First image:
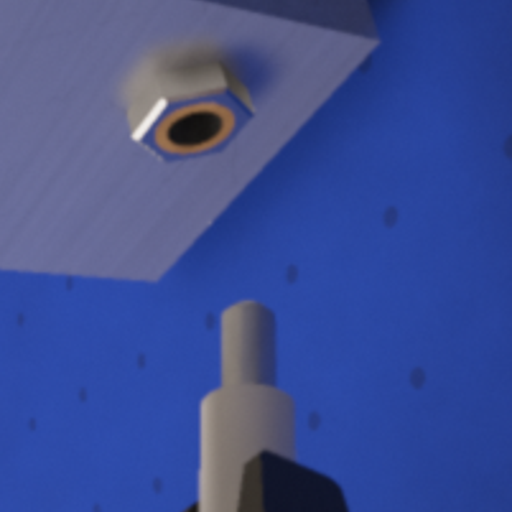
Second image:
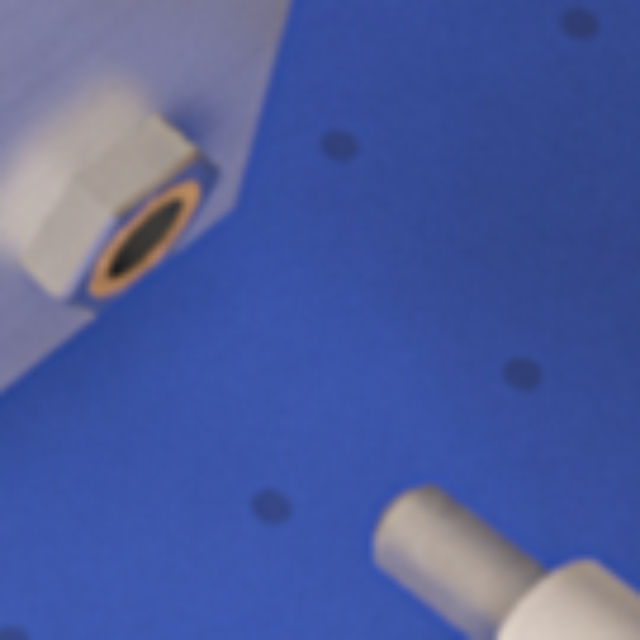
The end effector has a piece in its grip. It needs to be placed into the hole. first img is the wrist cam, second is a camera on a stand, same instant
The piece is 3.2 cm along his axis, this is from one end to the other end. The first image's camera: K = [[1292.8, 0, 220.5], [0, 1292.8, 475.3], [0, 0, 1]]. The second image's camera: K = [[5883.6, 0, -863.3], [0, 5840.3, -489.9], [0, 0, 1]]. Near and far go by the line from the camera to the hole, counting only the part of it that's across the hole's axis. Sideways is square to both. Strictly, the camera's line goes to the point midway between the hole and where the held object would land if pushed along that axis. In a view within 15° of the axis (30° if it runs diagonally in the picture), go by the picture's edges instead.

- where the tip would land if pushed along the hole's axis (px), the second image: (124, 266)
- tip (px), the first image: (248, 310)
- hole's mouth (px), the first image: (194, 128)
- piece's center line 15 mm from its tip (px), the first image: (248, 442)
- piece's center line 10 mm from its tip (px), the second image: (532, 621)
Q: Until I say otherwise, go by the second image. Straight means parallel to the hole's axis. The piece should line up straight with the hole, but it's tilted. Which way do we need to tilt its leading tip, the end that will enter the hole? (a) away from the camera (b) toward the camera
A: b
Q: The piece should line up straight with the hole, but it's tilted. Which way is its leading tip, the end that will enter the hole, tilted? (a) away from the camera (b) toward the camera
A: a
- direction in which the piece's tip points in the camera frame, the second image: [-0.58, -0.45, 0.68]
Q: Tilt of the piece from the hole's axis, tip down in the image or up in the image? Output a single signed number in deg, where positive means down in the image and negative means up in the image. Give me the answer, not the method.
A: 5
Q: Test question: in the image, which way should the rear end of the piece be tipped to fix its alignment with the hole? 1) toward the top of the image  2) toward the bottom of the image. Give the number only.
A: 2
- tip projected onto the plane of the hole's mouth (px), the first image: (201, 138)
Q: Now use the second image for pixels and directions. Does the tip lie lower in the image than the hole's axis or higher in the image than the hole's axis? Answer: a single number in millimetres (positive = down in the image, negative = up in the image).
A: 2
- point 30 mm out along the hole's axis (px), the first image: (264, 383)
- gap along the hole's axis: 21 mm
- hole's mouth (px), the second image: (144, 238)
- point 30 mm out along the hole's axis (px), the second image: (542, 601)
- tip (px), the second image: (398, 518)
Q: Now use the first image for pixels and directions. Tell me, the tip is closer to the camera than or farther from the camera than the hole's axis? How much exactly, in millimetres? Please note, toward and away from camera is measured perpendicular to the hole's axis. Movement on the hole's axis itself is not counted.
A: farther, 2 mm
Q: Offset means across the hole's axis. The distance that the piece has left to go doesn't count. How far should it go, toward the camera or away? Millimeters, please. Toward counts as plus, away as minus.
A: +2 mm
